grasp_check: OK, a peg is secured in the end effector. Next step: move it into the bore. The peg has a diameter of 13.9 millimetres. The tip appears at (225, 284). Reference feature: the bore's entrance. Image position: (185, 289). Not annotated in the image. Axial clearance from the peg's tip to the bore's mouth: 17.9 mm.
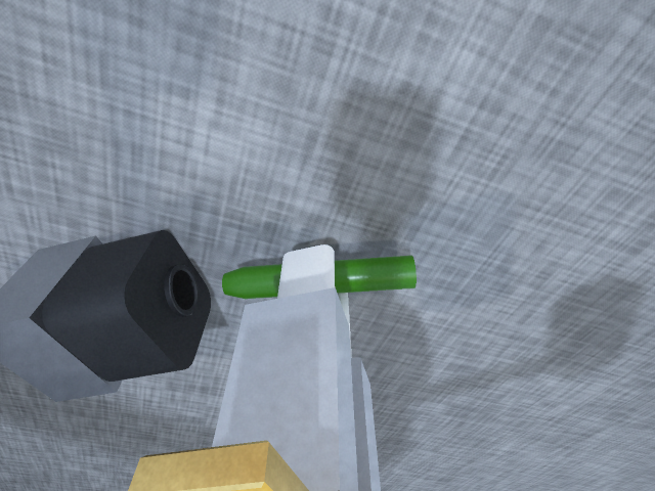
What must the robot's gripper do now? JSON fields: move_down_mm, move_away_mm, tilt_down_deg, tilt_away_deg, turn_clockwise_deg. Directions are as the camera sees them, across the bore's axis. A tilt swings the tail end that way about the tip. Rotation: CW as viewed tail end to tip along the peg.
{"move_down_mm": -1.1, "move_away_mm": -1.7, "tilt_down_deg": -8, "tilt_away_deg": -6, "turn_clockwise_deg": 0}
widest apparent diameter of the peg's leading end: 22 px
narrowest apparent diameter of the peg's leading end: 7 px
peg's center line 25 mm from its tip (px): (283, 280)
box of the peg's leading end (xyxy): [222, 273, 229, 294]
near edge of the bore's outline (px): (174, 291)
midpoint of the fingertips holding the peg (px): (316, 274)
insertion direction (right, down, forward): [-0.97, 0.20, 0.16]
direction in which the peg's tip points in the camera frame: [-1.00, 0.07, 0.06]
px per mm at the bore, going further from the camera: 1.3
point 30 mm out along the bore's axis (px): (250, 276)
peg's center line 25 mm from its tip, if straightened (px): (280, 272)
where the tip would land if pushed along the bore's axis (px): (188, 291)
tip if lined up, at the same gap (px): (223, 281)
